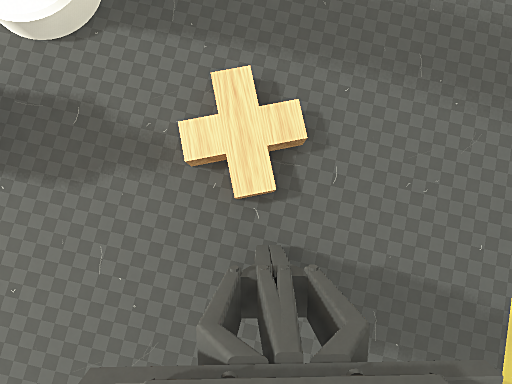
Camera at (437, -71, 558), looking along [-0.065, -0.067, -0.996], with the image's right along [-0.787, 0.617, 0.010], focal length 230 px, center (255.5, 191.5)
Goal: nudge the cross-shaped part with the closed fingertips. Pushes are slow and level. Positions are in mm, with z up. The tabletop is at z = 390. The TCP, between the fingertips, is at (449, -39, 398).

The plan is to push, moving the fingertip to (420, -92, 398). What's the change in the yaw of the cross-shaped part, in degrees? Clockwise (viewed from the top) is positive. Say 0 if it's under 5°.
0

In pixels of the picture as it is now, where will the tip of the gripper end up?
(255, 175)
